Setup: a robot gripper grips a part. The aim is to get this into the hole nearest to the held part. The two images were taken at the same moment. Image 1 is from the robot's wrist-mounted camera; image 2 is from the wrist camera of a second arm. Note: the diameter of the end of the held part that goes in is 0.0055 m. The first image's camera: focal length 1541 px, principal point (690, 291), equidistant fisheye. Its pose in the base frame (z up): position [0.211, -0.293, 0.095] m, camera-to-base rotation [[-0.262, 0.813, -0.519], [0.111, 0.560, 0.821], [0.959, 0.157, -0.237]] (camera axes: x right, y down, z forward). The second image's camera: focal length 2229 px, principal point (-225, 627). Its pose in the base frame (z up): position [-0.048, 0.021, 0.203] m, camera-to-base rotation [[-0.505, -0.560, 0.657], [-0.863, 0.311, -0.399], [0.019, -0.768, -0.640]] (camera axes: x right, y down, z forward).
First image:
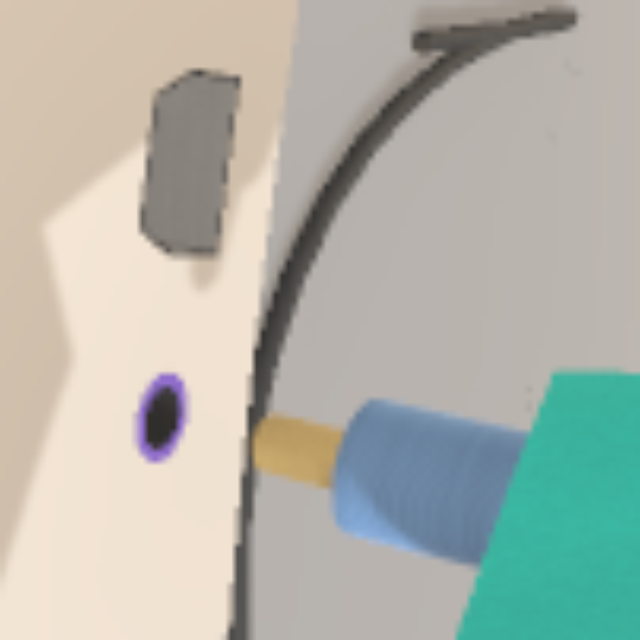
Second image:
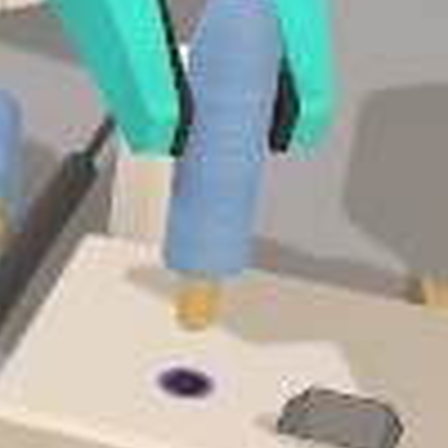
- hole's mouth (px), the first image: (161, 417)
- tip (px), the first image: (261, 440)
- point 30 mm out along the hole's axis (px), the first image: (451, 483)
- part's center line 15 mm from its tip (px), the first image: (406, 476)
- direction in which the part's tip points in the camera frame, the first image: [-0.95, -0.17, 0.26]
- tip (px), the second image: (194, 324)
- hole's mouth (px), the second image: (185, 383)
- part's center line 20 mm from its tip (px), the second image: (212, 202)
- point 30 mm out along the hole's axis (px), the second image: (214, 206)
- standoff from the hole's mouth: 11 mm
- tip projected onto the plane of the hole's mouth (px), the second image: (184, 385)
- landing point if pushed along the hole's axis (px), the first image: (164, 418)
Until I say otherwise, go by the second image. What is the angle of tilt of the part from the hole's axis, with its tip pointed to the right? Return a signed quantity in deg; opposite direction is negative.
1
